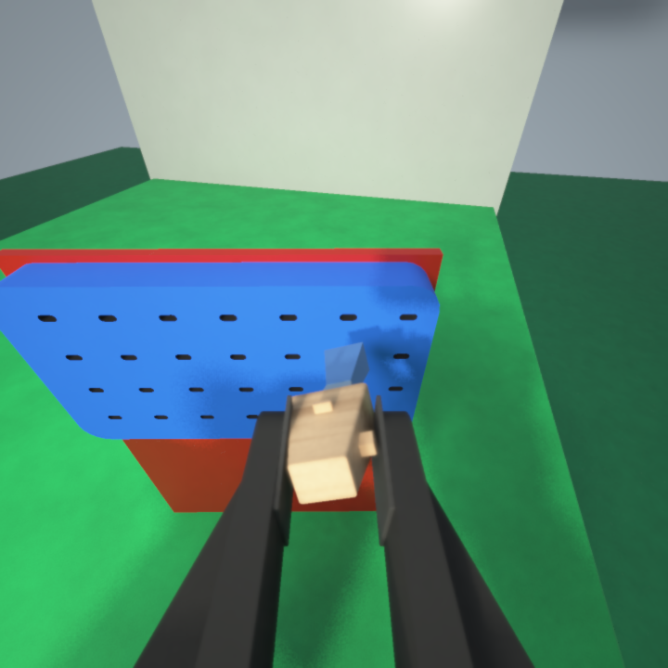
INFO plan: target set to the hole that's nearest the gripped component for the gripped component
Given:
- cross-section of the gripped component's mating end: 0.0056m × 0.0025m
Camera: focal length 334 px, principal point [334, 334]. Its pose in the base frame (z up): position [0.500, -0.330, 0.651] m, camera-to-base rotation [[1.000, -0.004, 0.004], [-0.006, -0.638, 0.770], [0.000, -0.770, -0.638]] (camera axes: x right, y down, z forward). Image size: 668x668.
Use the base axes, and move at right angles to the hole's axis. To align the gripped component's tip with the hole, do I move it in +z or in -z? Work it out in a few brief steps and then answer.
Move right ≈ 0.2 mm, along [1.00, 0.00, 0.08]
Move away from the camera ≈ -1.6 mm, along [0.08, 0.00, -1.00]
z: 0.2 × 0.08 + -1.6 × -1.0 = 1.6 mm
So: +z

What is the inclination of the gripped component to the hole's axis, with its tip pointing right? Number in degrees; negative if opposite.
5

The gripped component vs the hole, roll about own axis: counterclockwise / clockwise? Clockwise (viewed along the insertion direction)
counterclockwise

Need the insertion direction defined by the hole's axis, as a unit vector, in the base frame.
[0.00, 1.00, 0.00]

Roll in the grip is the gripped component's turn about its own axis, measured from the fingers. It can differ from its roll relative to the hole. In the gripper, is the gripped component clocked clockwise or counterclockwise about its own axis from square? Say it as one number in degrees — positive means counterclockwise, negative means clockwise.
14

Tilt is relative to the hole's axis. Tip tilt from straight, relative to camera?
24° away from the camera.

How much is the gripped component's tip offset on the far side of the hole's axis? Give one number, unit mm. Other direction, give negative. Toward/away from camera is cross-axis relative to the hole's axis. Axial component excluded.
1.6

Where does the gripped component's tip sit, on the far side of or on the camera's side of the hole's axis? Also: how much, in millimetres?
1.6 mm to the far side

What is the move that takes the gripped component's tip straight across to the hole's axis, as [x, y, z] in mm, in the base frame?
[0.1, 0.0, 1.6]

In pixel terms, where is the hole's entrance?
[348, 317]

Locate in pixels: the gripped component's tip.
[349, 346]

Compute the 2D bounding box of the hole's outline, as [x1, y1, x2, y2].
[339, 314, 357, 320]

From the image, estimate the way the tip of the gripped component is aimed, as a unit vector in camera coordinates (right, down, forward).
[0.11, -0.27, 0.96]

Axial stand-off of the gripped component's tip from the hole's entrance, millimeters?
12.8 mm

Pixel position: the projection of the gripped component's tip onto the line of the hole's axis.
[350, 342]

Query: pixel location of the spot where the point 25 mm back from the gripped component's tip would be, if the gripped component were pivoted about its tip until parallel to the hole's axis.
[353, 414]
